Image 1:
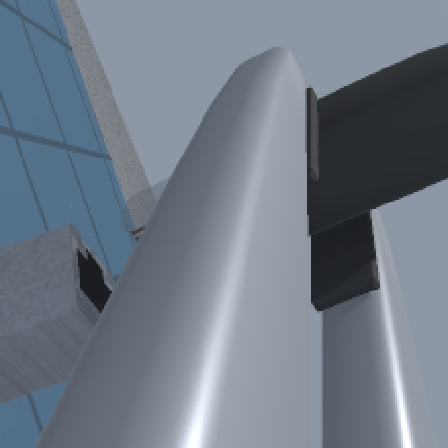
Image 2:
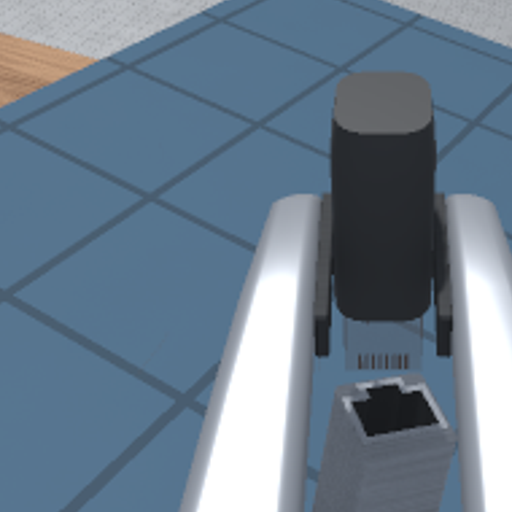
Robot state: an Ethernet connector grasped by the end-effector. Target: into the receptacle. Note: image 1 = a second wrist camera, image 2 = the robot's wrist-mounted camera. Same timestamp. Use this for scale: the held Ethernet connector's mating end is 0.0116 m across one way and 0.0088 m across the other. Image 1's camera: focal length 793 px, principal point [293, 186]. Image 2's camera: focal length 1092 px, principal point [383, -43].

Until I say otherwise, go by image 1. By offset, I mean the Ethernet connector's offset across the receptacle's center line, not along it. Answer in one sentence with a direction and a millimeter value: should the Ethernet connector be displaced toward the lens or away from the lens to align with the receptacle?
It should be displaced 1.2 mm toward the lens.
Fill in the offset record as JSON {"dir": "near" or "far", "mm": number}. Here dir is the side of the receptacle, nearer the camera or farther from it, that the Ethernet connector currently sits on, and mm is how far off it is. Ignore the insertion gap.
{"dir": "far", "mm": 1.2}
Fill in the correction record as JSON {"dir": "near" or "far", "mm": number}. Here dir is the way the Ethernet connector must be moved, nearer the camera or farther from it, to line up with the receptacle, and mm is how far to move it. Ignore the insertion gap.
{"dir": "near", "mm": 1.2}
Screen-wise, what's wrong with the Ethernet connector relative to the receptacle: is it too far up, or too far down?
It's too far up on the screen.
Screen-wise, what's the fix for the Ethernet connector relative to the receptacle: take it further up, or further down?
Take it further down on the screen.
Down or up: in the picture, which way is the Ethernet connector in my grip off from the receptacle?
up
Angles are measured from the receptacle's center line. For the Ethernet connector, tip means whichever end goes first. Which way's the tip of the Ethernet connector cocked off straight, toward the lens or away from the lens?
Away
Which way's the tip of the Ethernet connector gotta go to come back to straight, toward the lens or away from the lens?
Toward
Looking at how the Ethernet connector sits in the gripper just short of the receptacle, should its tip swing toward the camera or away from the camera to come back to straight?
Its tip should swing 14° toward the camera.
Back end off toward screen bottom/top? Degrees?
Toward screen top, 3°
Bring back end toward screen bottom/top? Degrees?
Toward screen bottom, 3°
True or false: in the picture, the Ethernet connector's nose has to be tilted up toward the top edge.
True
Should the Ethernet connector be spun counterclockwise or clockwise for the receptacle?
Counterclockwise
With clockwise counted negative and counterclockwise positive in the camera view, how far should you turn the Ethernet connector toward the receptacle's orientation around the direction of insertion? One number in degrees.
+22°
